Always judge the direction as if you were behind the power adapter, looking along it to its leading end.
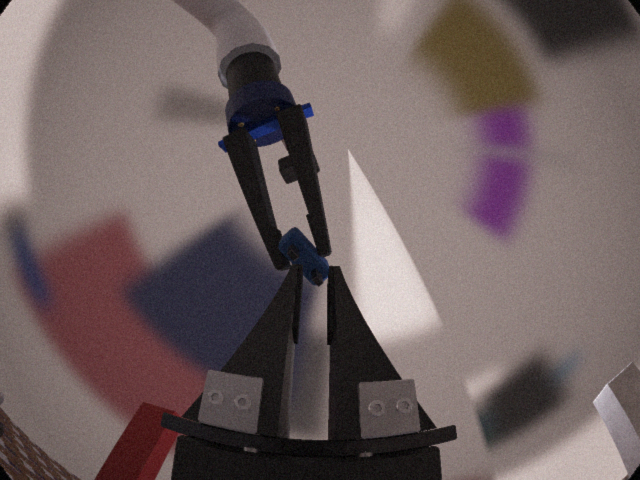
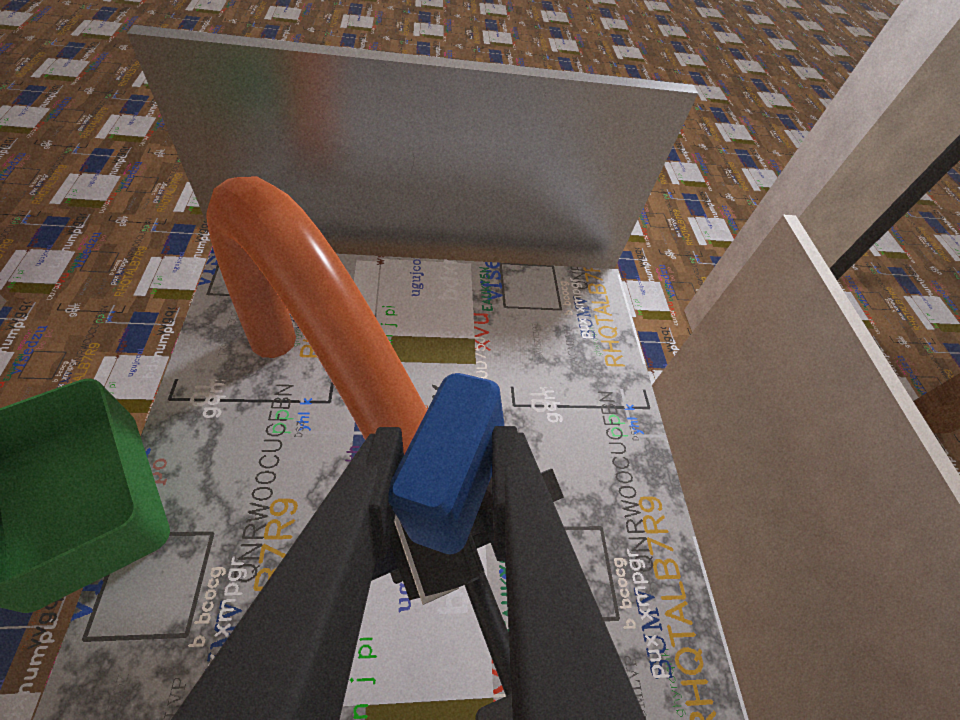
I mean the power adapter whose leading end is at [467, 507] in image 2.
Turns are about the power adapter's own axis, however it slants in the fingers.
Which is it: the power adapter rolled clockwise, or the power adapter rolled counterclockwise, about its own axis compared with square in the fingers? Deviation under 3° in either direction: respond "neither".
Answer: Clockwise
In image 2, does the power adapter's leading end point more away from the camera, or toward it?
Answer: Away
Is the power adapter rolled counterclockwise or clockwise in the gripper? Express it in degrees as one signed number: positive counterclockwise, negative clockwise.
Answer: -21
